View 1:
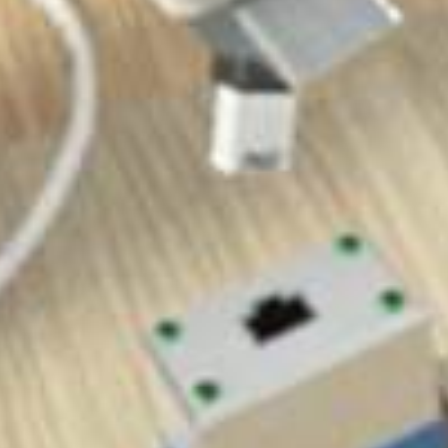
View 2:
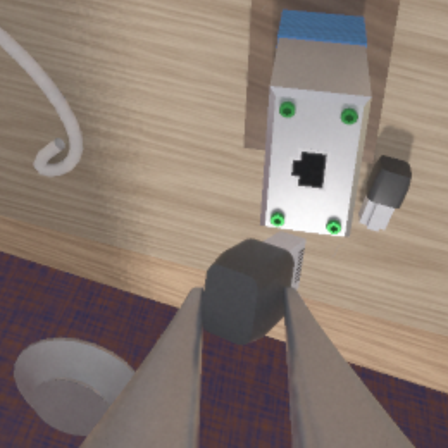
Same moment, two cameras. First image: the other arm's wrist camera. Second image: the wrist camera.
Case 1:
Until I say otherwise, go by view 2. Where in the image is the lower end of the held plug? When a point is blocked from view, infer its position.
(289, 258)
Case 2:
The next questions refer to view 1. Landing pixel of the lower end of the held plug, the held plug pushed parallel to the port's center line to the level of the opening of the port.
(275, 300)
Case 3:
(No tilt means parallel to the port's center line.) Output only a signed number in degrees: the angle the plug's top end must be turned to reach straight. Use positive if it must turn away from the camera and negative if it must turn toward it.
-29
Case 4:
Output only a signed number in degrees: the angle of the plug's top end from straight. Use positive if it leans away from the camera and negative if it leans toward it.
29
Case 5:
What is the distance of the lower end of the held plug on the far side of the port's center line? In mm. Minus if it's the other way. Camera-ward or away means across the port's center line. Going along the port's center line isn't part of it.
+5
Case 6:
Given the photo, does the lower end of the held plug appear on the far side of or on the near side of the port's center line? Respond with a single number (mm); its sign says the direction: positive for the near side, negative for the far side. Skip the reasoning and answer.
-5
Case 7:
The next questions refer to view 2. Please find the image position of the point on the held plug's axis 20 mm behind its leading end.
(254, 284)
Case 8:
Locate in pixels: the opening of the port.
(312, 170)
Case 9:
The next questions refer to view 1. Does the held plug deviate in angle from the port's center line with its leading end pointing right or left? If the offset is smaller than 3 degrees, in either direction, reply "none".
left
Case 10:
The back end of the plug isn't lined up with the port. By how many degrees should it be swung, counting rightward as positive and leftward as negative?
-16°
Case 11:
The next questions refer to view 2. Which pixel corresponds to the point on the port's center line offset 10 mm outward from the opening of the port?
(311, 192)
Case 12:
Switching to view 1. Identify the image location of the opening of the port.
(279, 319)
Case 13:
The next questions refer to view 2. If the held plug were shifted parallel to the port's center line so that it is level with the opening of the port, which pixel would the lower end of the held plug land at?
(297, 164)
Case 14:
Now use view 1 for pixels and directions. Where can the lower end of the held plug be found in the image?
(250, 167)
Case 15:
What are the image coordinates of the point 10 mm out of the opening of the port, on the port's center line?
(272, 285)
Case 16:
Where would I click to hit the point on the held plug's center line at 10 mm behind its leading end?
(255, 113)
